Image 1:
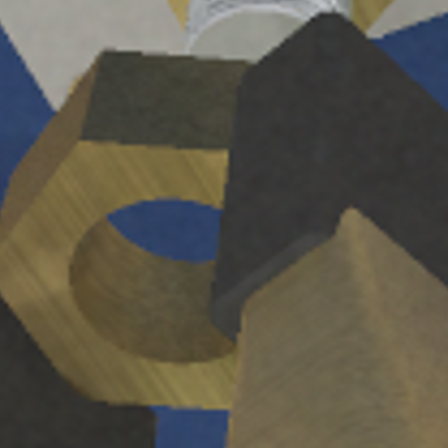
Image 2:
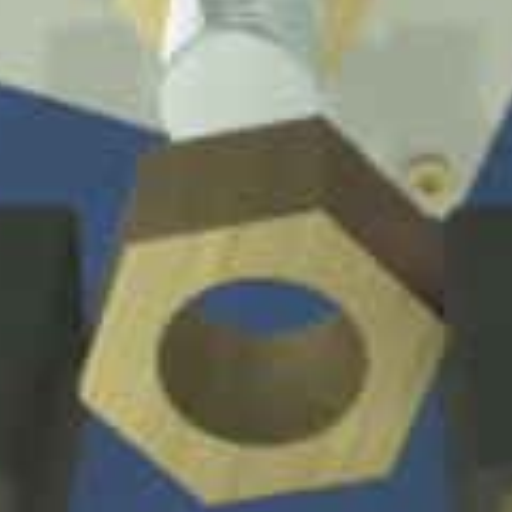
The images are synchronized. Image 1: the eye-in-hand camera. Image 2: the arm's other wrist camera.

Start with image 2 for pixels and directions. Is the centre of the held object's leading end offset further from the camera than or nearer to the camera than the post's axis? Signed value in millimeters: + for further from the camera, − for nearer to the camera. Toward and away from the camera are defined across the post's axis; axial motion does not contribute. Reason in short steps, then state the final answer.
Image 2: leading end at x=267, y=255, post at x=237, y=104
Image 1: leading end at x=191, y=184, post at x=263, y=77
Let g be the gap along the axis, d the offset away from image 2's camera, and s the offset to the right in image 2
s ≈ 3.6 mm
In image 2 it looks 12.3 mm out along the axis: 0.53 g + 0.85 d - 0.02 s = 12.3
In image 1 it looks 9.6 mm out along the axis: 0.53 g - 0.59 d + 0.61 s = 9.6
Solving: g = 17.8 mm, d = 3.4 mm
Answer: +3.4

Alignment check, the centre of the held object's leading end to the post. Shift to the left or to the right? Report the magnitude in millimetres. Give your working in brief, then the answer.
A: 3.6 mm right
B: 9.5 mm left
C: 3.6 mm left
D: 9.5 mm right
Leading end at x=267, y=255, post at x=237, y=104
Gap along the axis ≈ 18.0 mm
Pushed straight on, it lands at x=273, y=138
Its miss has a component of 38.3 px to the right
Scale that way ≈ 10.64 px/mm
Offset = 38.3 / 10.64 = 3.6 mm
Answer: C
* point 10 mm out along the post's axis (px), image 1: x=256, y=137
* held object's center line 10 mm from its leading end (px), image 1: x=179, y=256
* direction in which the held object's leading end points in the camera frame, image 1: [-0.01, -0.56, 0.83]
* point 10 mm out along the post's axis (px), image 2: x=232, y=164
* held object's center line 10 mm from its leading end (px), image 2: x=263, y=333
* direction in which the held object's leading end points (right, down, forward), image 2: [0.00, -0.38, 0.92]
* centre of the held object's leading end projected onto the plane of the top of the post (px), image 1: x=208, y=73
